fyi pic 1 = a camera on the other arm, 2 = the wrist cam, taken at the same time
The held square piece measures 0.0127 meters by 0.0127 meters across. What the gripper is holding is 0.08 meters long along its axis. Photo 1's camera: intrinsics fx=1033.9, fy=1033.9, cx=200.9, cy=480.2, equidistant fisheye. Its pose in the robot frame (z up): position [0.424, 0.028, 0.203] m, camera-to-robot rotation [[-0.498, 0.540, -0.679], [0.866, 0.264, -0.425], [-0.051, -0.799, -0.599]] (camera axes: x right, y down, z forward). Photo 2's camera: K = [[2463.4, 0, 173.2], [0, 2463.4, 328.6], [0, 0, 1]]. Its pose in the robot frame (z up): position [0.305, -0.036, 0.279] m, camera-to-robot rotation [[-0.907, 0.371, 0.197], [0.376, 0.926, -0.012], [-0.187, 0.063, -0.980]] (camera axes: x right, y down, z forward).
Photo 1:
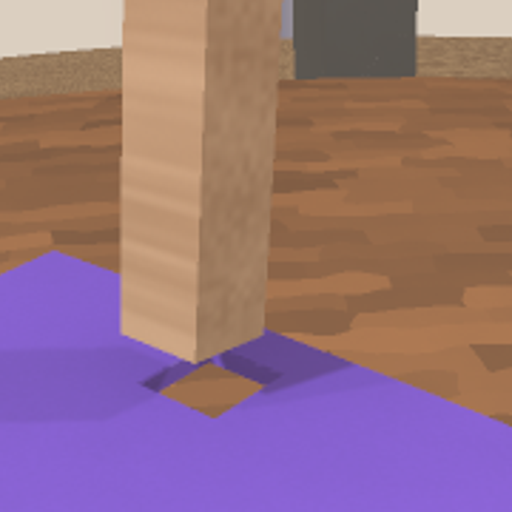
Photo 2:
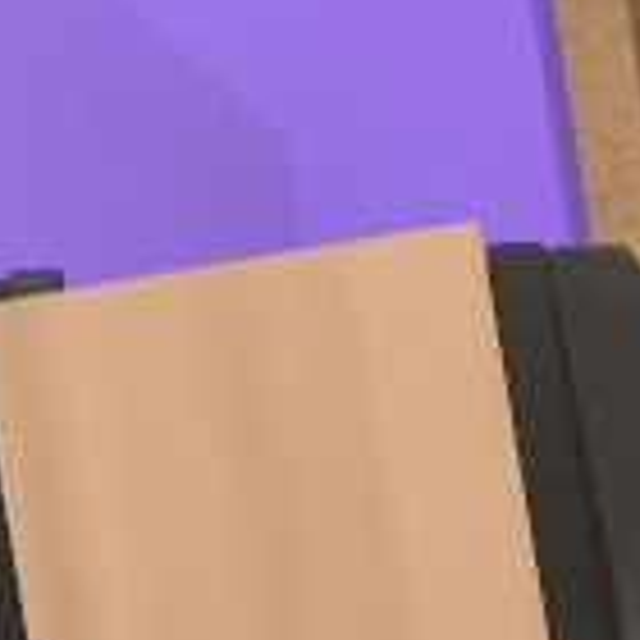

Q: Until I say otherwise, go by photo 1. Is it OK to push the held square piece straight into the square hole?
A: Not yet. Tilt the held square piece's tail end 5° left and 6° towards the camera, pivoting on its tip. Move the held square piece 2 mm right. Then push it straight in.
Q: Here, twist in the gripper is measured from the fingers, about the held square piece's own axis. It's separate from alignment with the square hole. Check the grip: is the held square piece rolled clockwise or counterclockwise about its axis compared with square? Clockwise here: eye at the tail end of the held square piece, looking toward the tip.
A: Counterclockwise
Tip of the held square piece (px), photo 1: [192, 334]
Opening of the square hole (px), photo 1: [211, 378]
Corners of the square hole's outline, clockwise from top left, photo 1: [140, 383], [207, 343], [281, 374], [214, 417]
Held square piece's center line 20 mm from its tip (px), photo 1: [197, 180]
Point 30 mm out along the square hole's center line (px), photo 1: [198, 157]
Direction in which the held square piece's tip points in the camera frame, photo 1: [-0.03, 0.86, 0.52]
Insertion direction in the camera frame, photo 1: [0.05, 0.80, 0.60]
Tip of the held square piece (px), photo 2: [300, 360]
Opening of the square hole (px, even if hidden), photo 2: [338, 378]
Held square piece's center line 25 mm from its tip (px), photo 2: [294, 386]
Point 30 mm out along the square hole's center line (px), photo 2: [262, 430]
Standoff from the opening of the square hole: 6 mm
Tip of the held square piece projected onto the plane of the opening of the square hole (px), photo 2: [315, 352]
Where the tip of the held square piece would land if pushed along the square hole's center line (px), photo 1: [195, 377]
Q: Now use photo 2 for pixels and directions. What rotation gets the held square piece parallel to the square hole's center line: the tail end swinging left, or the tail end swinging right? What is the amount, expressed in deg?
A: 7° left
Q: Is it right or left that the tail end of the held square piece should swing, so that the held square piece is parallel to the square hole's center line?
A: Left
